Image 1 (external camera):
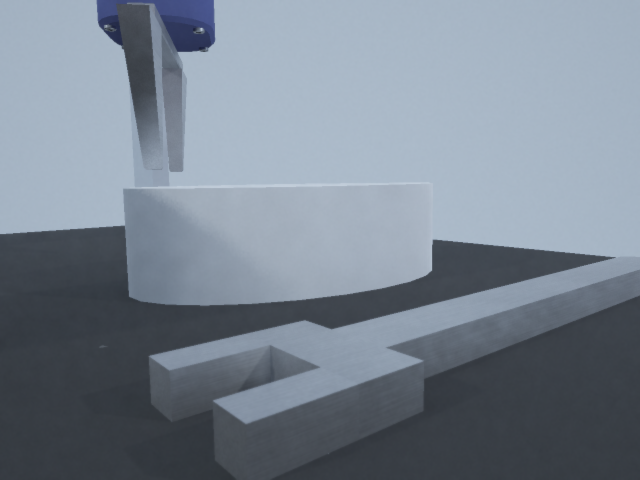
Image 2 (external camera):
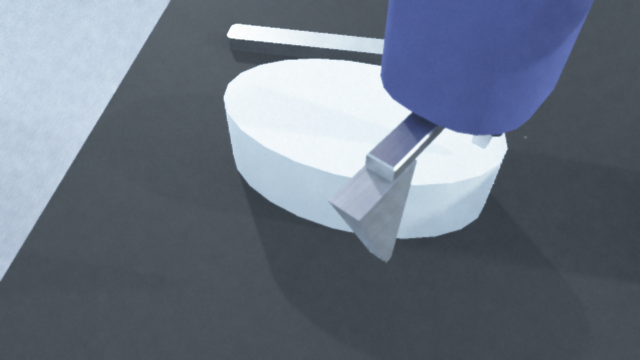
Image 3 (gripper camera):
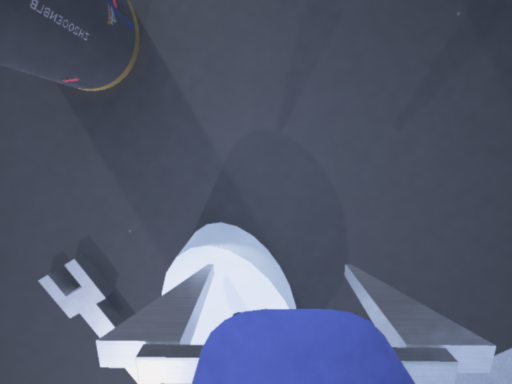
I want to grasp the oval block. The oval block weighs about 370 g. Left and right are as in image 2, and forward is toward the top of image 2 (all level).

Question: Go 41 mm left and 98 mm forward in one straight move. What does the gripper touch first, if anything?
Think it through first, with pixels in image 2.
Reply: Path of the gripper's tip: [434, 194] to [333, 56]
Height above the table: 50 mm to 50 mm
Nothing is in the way.
Answer: Nothing
